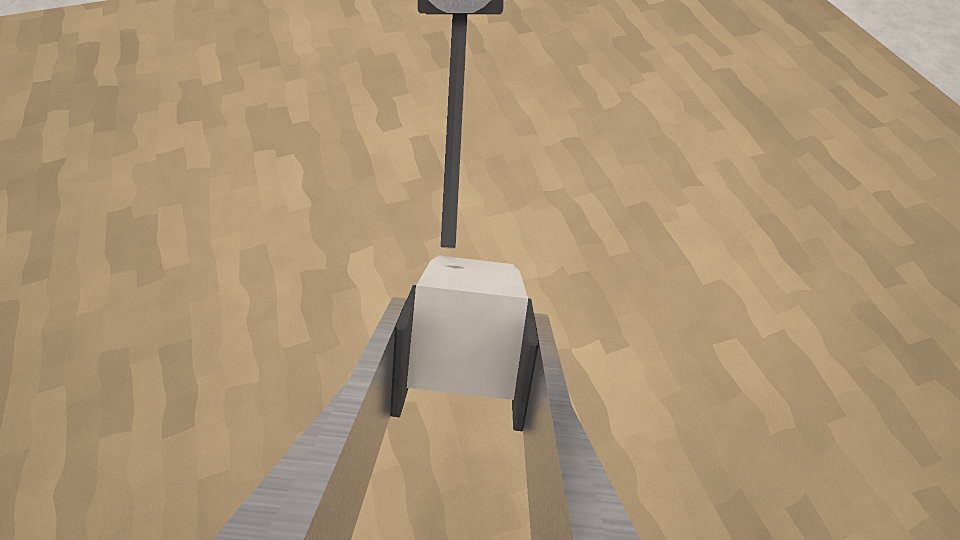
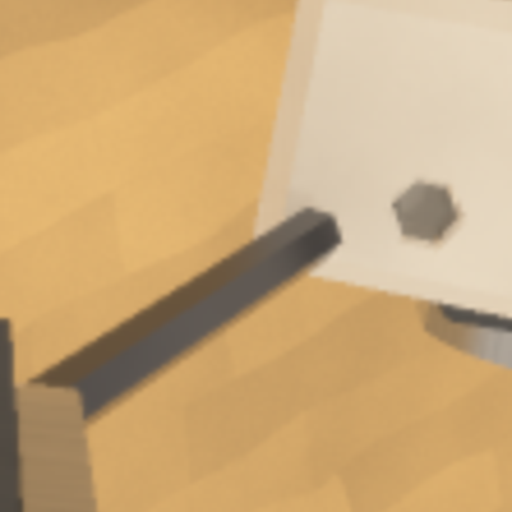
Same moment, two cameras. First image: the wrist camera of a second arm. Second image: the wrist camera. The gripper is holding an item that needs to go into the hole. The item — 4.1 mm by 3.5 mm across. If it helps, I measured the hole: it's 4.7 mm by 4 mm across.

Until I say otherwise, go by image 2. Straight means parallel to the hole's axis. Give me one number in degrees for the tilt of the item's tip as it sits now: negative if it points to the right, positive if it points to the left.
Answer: -15°

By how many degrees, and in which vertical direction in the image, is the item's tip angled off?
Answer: 2° up

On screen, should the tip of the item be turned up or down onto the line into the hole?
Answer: down

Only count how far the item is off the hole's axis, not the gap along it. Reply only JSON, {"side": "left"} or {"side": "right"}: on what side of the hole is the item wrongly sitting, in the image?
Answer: {"side": "left"}

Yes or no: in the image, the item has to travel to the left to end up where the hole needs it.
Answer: No

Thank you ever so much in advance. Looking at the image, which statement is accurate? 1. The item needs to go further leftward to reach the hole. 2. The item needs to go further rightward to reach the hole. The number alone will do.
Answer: 2

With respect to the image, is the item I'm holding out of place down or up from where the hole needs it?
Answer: down
